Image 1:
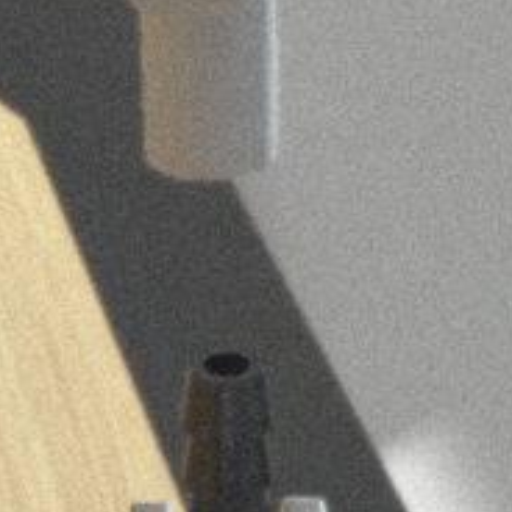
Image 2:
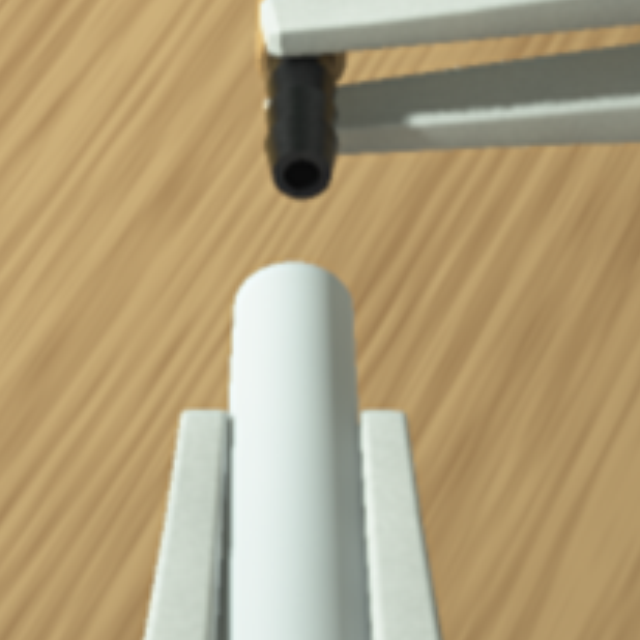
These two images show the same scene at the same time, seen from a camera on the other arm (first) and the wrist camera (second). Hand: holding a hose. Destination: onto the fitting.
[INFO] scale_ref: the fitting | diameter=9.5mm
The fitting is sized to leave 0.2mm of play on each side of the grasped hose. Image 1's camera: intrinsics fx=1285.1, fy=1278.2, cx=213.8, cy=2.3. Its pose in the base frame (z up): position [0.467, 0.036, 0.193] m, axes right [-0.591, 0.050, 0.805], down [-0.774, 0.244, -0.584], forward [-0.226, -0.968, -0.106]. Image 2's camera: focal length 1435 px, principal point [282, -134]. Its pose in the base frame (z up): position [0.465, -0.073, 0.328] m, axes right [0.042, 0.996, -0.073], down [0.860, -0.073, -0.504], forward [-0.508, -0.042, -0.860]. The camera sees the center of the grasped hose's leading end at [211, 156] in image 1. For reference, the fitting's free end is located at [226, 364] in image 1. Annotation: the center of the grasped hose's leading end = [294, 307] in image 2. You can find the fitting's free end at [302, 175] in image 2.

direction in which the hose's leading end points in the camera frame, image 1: [0.02, 0.97, 0.25]
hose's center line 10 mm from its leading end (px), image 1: [209, 58]
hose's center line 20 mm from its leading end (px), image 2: [294, 453]
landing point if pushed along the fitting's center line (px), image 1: [214, 359]
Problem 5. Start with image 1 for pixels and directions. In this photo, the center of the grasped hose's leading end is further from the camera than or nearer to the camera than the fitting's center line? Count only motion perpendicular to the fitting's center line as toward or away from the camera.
further
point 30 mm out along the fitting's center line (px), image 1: [223, 81]
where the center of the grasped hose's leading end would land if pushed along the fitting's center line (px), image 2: [294, 183]
